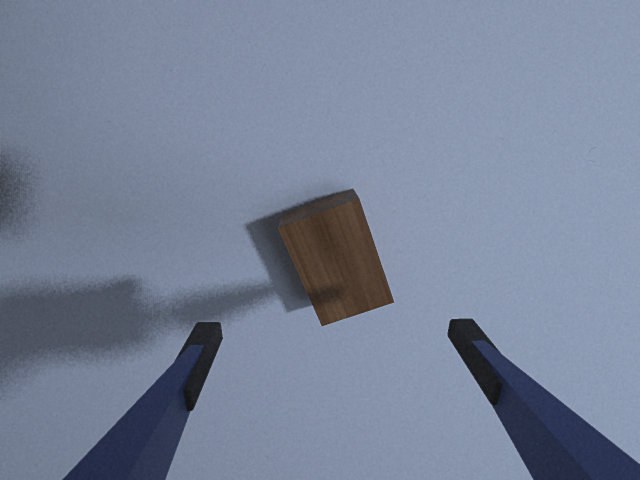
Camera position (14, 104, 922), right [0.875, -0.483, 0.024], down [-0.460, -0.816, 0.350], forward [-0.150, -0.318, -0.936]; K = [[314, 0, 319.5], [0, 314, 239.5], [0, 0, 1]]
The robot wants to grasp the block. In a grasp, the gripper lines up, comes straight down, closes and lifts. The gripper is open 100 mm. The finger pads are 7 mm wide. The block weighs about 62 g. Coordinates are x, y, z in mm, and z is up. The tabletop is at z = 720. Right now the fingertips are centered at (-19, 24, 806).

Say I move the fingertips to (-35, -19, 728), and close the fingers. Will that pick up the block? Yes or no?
No

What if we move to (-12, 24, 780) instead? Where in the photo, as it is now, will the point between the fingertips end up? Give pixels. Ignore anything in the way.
(343, 293)

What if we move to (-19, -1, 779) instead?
(353, 331)

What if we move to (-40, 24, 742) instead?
(300, 281)

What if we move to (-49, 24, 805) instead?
(278, 354)
